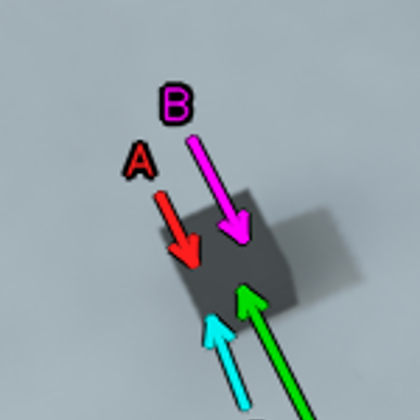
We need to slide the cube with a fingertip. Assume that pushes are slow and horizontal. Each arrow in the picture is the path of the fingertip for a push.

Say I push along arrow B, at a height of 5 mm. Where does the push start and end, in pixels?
From (192, 140) to (243, 239)

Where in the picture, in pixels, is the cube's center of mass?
(230, 267)

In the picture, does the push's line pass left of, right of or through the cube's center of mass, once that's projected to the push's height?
Right of it

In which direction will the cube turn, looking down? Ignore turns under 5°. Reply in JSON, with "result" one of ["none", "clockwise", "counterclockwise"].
{"result": "clockwise"}
